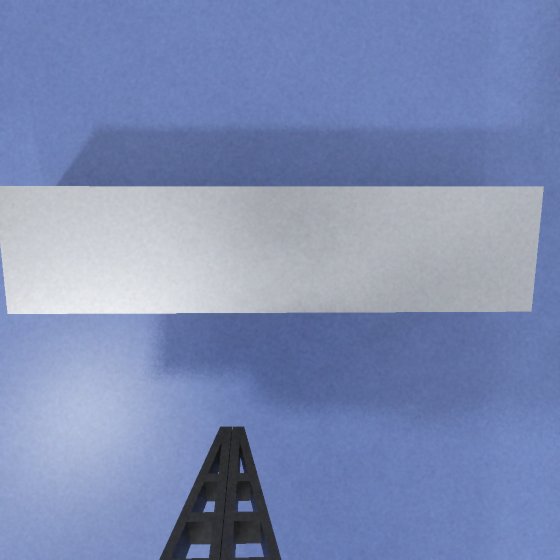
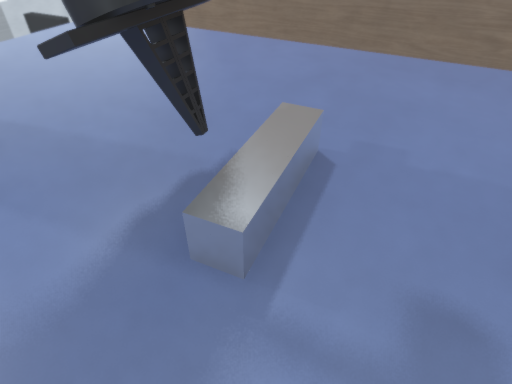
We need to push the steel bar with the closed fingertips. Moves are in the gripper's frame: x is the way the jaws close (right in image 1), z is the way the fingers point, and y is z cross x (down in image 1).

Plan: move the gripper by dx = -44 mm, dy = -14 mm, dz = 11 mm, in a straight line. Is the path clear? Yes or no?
Yes

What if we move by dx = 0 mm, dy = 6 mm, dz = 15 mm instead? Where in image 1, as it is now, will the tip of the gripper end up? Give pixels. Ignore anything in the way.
(236, 408)

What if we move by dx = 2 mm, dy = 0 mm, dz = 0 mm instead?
(242, 434)

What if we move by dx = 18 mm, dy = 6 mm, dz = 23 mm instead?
(297, 386)

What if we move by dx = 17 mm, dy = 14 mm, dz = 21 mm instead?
(295, 412)
